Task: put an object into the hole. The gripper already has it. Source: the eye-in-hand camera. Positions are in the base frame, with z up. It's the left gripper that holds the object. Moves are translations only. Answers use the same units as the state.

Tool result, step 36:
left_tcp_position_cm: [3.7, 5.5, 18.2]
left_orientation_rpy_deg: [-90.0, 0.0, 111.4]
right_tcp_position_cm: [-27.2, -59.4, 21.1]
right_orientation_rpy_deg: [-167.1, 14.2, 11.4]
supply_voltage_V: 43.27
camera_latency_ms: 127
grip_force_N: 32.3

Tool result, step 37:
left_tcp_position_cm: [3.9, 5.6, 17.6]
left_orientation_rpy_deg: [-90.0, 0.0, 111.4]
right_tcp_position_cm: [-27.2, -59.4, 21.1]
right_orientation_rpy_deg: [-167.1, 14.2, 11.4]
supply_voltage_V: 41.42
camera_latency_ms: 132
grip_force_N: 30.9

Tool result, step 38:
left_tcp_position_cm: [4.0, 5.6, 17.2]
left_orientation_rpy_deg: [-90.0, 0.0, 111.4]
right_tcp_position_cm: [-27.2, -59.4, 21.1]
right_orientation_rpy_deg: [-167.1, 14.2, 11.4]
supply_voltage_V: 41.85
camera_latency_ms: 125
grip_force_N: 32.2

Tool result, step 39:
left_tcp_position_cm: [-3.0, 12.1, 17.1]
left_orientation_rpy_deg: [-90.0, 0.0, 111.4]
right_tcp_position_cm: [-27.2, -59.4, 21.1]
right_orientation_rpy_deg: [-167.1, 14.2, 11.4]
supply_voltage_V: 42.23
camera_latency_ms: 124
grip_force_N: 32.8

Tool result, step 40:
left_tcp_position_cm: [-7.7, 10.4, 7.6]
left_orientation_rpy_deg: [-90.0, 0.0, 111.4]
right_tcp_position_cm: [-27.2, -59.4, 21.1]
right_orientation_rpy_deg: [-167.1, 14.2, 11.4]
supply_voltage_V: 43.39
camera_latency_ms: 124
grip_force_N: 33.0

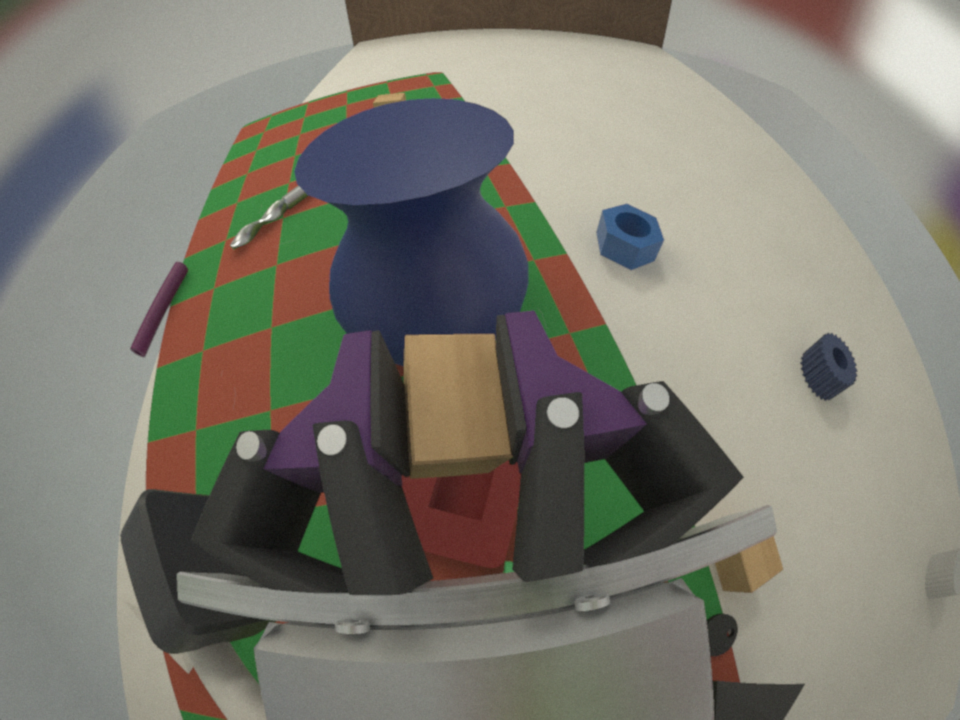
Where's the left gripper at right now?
[-7.7, 10.4, 7.6]
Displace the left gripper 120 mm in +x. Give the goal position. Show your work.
Now at [-7.7, 10.4, 7.6]
Move by [12.0, 0.0, 0.0]
x: -7.7 + 12.0 = 4.3
y: 10.4 + 0.0 = 10.4
z: 7.6 + 0.0 = 7.6
So: [4.3, 10.4, 7.6]
